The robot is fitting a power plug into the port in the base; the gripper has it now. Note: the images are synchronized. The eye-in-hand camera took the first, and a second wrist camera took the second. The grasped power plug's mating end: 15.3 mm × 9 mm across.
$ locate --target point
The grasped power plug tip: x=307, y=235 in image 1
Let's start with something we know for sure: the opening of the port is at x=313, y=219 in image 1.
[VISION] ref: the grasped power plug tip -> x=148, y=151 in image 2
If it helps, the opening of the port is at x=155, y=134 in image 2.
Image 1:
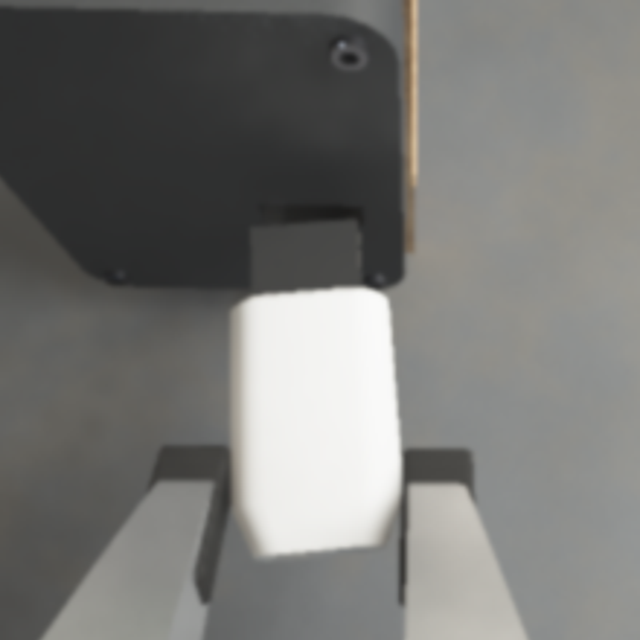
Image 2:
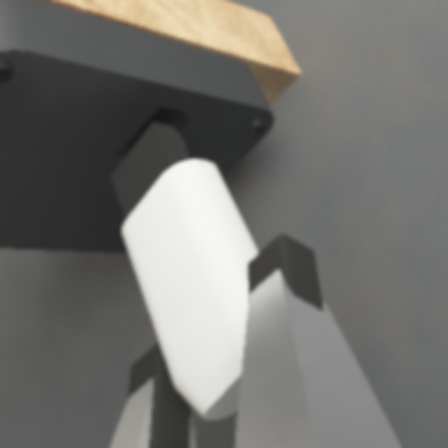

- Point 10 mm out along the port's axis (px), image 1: x=309, y=277
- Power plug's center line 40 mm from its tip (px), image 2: x=231, y=348
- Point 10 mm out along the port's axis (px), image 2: x=169, y=176
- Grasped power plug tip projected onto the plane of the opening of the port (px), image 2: x=142, y=133
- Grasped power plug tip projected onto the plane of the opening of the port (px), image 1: x=309, y=209
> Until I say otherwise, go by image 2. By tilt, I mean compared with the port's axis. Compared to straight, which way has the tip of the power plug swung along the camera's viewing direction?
Away from the camera
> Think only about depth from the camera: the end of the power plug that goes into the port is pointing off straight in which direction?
Away from the camera
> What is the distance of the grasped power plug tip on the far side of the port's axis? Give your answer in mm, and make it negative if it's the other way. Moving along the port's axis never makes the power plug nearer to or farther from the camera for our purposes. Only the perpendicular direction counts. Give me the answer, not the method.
-2.2
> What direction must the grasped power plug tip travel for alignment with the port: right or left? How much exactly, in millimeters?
Right, 2.4 mm
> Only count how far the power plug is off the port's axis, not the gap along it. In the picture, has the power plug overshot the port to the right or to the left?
It has overshot to the left.
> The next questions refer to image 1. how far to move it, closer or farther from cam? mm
farther, 3.2 mm
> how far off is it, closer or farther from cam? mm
closer, 3.2 mm
